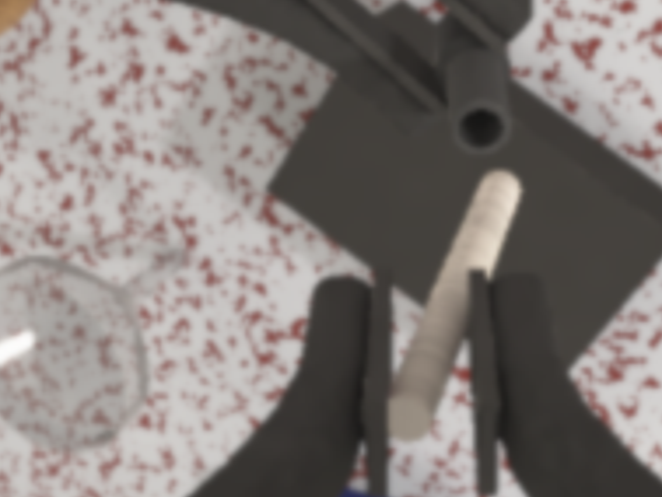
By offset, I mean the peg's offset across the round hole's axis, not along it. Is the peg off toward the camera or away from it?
away
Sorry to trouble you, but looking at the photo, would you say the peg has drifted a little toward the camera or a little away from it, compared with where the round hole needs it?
away
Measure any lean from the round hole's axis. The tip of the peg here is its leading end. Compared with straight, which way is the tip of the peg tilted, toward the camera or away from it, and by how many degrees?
Away from the camera, 9°
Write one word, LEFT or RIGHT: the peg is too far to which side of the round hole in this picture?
RIGHT
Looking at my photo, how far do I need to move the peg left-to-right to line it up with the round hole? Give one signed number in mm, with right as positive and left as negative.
-1.6 mm
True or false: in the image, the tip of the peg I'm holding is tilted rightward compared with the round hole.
True
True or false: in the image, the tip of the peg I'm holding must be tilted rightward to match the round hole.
False
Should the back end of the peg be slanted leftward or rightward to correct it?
It should be slanted rightward.
